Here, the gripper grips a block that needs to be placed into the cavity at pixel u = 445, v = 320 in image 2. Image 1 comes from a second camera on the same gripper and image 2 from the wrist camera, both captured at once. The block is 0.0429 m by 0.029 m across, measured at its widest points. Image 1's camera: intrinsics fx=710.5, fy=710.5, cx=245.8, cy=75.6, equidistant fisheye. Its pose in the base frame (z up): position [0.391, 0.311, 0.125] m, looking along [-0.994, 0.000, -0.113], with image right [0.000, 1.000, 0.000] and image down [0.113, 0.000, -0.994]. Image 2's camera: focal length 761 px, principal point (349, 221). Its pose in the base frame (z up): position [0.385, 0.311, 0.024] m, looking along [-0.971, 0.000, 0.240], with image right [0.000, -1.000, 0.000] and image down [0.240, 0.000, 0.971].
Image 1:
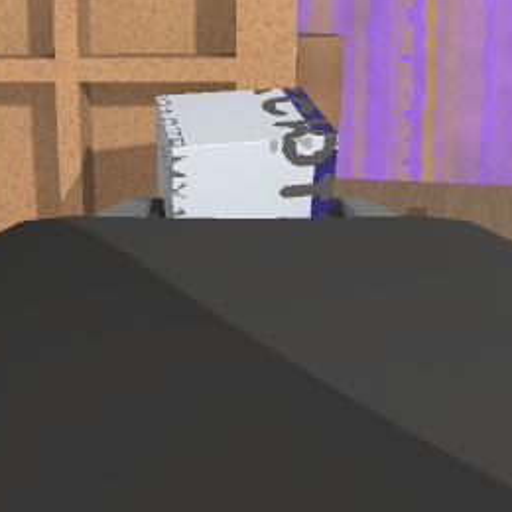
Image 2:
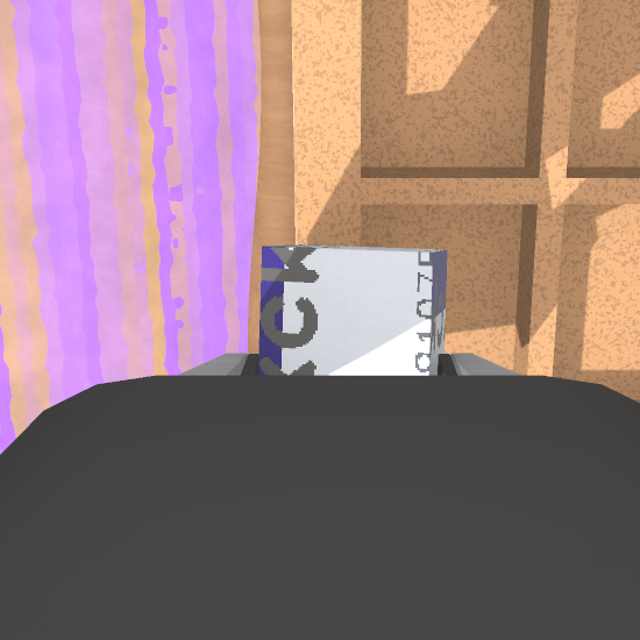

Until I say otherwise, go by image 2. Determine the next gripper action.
Tilt the block's tail end 10° to the right and 17° away from the viewer, pivoting on its leading end. Shift the block 16 mm to the right. Then push it straight in.

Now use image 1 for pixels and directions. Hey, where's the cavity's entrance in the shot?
(158, 190)

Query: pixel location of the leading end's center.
(227, 186)

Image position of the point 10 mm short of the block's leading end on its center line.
(238, 211)

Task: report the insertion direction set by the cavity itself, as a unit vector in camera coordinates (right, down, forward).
[0.00, -0.11, 0.99]

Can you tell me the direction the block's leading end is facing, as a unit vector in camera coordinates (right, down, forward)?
[-0.23, -0.36, 0.91]

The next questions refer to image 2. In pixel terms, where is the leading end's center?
(369, 357)

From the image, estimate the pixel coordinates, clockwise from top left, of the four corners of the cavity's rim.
(360, 204), (537, 204), (524, 428), (359, 428)

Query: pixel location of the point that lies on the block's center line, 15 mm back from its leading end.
(351, 371)

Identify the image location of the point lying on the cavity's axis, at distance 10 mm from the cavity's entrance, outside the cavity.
(451, 339)

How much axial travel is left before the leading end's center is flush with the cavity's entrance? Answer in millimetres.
10 mm

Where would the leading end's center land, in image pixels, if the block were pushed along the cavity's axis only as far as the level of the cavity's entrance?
(367, 337)

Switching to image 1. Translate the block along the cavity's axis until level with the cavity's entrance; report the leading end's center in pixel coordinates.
(228, 174)

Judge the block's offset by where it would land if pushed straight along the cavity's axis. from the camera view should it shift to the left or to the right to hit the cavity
to the left

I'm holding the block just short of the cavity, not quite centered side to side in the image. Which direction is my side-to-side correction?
Leftward.
